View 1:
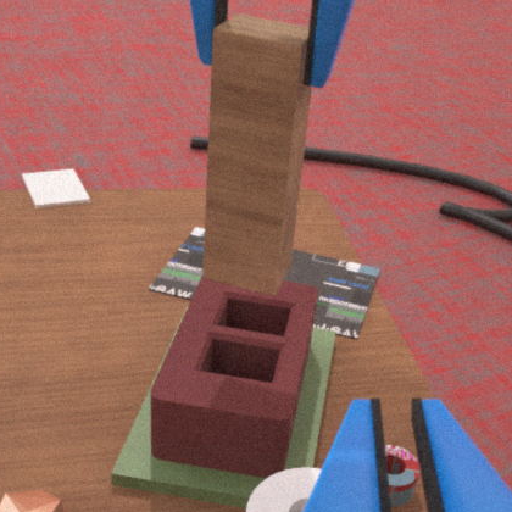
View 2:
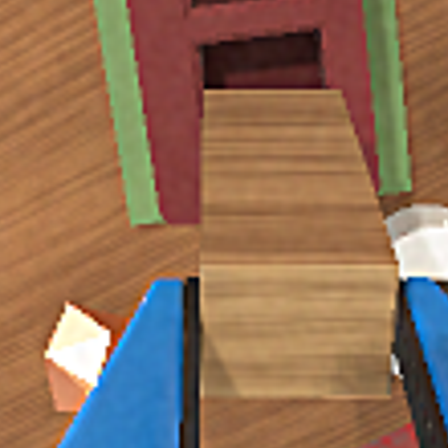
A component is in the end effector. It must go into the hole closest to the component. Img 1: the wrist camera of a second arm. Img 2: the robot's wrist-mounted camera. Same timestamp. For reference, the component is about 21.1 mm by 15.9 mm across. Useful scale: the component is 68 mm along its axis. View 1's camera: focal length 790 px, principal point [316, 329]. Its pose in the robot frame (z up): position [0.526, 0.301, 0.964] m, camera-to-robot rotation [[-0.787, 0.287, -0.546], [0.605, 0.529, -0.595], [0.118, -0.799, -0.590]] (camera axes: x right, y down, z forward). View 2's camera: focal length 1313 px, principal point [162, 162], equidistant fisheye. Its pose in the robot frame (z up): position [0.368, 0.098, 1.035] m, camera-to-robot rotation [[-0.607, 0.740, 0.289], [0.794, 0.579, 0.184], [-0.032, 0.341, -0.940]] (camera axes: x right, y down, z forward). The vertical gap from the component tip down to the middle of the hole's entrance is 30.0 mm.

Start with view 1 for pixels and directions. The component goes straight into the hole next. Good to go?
No. Turn the component 7° anticlockwise, as seen from its tail end. Then slide it straight in.
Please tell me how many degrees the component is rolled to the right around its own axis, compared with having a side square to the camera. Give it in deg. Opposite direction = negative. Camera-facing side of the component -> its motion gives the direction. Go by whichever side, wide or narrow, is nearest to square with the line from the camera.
-16
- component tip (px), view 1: [247, 273]
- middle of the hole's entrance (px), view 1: [241, 356]
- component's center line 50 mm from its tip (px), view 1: [261, 103]
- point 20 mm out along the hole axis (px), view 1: [245, 303]
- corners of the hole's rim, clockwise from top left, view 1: [212, 334], [281, 346], [272, 379], [200, 367]
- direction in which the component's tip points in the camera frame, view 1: [-0.12, 0.81, 0.58]
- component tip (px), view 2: [271, 137]
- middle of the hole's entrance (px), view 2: [264, 84]
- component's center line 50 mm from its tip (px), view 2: [289, 266]
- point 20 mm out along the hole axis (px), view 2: [270, 119]
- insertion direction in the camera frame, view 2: [0.03, -0.34, 0.94]
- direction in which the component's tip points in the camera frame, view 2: [0.03, -0.33, 0.94]
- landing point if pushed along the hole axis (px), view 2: [263, 82]
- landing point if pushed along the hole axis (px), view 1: [240, 355]
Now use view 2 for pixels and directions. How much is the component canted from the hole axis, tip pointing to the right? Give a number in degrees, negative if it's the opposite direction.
0
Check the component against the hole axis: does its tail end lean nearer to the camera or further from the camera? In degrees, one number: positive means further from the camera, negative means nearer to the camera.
-1
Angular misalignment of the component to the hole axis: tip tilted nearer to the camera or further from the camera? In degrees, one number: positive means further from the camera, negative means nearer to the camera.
1
